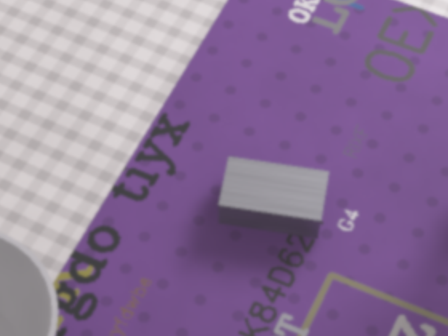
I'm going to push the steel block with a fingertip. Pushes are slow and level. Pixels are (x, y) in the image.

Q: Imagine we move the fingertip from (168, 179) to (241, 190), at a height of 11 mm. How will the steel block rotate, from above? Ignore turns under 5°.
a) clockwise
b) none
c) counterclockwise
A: b
